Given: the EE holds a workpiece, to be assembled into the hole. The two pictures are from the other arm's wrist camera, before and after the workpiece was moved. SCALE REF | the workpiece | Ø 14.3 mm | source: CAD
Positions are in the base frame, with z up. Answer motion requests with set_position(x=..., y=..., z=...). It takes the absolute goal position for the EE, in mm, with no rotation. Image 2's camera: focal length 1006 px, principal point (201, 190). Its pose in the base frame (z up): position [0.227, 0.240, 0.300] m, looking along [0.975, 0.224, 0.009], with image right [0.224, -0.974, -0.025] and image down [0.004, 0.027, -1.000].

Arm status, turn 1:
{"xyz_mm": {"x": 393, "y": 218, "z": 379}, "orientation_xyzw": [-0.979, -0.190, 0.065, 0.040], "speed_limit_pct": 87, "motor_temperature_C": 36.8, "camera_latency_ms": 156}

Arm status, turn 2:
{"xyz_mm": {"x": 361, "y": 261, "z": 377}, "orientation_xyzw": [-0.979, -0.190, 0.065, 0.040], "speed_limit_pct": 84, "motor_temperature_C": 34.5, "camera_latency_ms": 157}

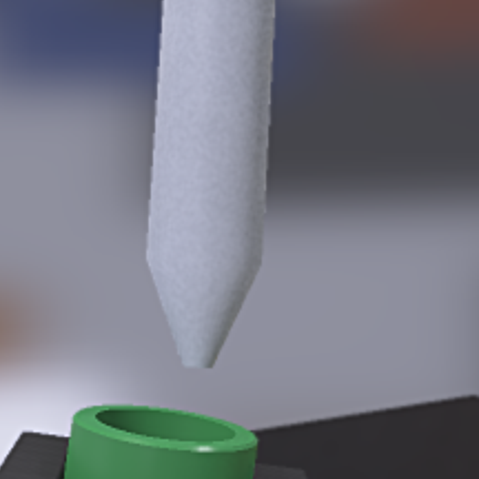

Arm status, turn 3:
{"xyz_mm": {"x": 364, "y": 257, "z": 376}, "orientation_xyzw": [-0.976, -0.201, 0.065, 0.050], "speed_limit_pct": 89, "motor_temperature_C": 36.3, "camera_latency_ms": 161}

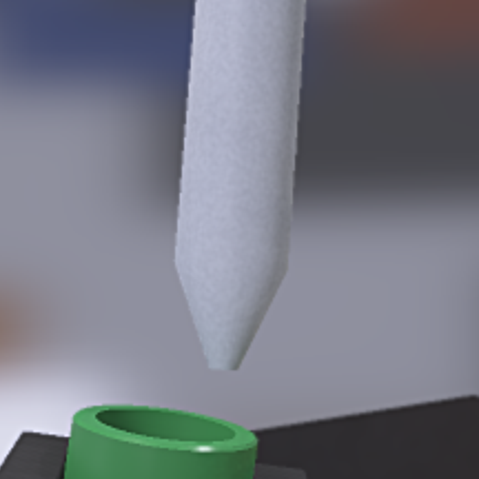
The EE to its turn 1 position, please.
set_position(x=393, y=218, z=379)
